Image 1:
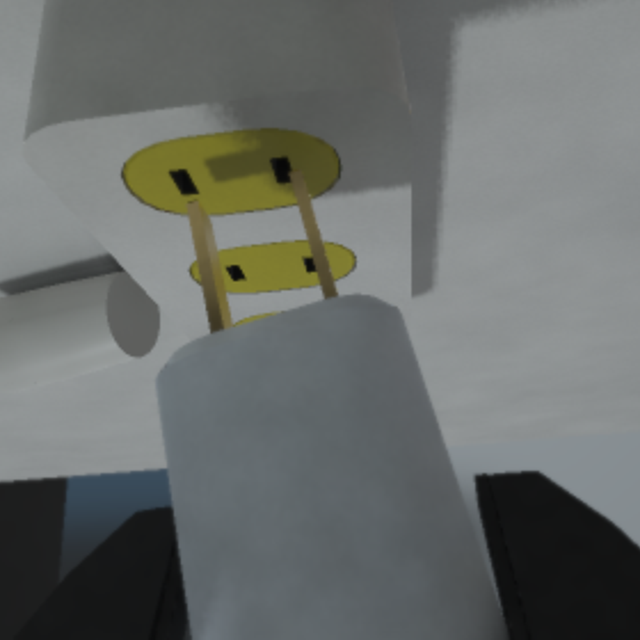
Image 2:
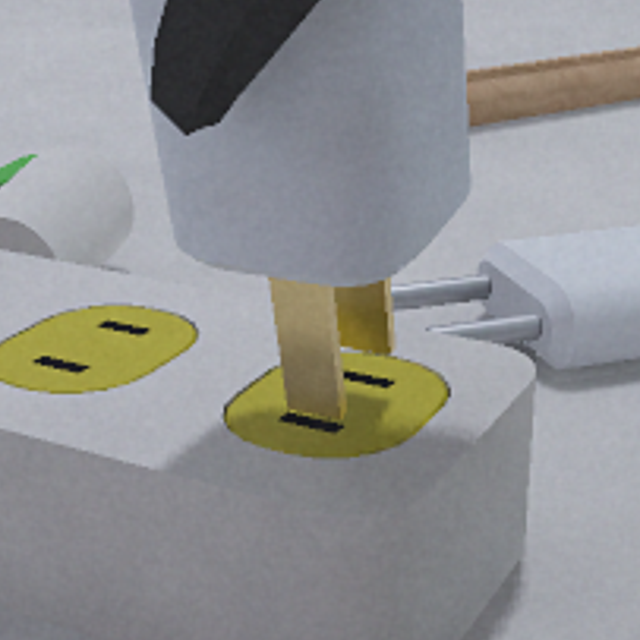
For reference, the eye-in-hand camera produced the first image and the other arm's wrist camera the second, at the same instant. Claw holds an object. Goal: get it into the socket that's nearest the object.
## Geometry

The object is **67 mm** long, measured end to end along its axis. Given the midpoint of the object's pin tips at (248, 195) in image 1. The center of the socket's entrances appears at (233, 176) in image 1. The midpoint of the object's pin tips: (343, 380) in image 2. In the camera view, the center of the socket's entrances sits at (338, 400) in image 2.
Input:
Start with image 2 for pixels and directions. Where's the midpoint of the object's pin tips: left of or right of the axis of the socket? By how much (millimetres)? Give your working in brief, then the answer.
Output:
Tip at (343, 380), socket at (338, 400)
Gap along the axis ≈ 3.7 mm
Pushed straight in, it lands at (343, 410)
Its miss has a component of 5.0 px right
Scale that way ≈ 9.08 px/mm
Offset = 5.0 / 9.08 = 0.6 mm
So: 0.6 mm right
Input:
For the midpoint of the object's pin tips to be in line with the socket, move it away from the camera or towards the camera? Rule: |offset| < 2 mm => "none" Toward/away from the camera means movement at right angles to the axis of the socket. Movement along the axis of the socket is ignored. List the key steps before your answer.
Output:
Image 2: tip at (343, 380), socket at (338, 400)
Image 1: tip at (248, 195), socket at (233, 176)
Let g be the gap along the axis, d the offset away from image 2's camera, and s the offset to the right in image 2
s ≈ 0.6 mm
In image 2 it looks 2.1 mm out along the axis: 0.9 g + 0.43 d = 2.1
In image 1 it looks 1.8 mm across the axis (right is positive): -0.79 d - 0.62 s = 1.8
Solving: g = 3.6 mm, d = -2.7 mm
So: Away
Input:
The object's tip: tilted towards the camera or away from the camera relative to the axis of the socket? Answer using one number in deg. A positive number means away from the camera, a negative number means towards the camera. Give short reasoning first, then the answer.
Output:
If it were straight, the object would be seen about 65° from end-on
It's seen about 57° from end-on
Its back end leans 65 - 57 = 8° towards the camera, so its tip points away from the camera
So: 8
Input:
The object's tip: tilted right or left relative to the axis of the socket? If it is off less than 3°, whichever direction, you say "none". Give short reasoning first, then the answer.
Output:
Tip at (343, 380)
30 mm back along its center line: (313, 119)
If it were straight, that would be at (343, 103)
The difference has a component of 29.4 px left
At about 10.32 px/mm, that's 29.4 / 10.32 = 2.8 mm
Its back end leans asin(2.8 / 30) = 5° that way, so its tip points right
So: Right
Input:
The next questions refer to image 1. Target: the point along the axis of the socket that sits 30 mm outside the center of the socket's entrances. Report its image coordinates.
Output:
(239, 430)
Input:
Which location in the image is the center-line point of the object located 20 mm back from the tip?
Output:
(287, 356)
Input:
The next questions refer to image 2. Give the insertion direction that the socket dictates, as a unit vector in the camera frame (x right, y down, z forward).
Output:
[0.01, 0.91, 0.42]
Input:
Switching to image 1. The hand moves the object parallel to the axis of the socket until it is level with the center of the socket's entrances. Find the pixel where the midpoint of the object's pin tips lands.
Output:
(247, 168)
